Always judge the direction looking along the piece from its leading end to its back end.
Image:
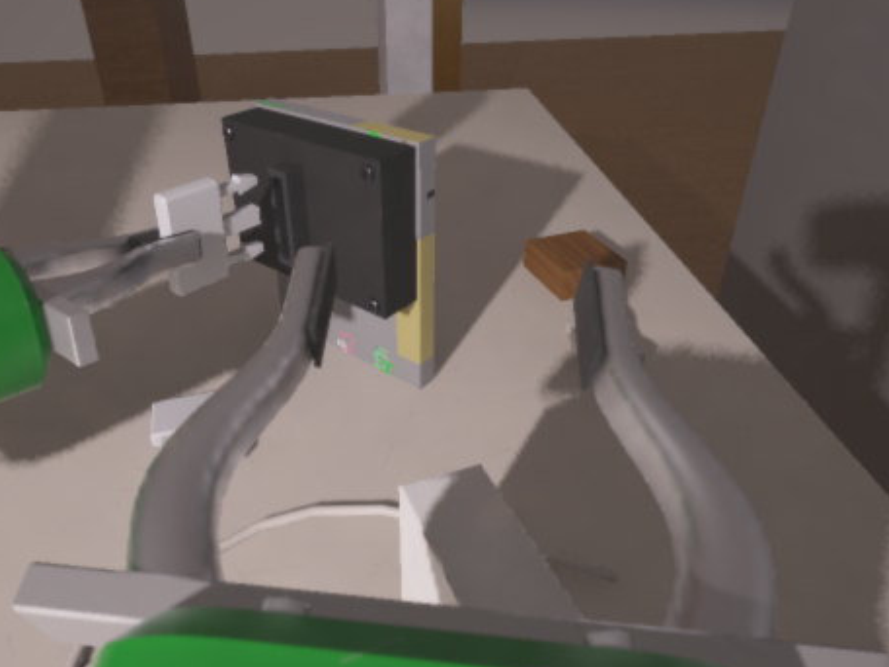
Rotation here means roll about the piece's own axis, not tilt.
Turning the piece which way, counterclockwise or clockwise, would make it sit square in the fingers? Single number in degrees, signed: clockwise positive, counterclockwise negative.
7.5
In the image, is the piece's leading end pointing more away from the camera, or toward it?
Away
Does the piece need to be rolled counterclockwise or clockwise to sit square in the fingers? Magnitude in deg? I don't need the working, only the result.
Clockwise, 7.5 degrees
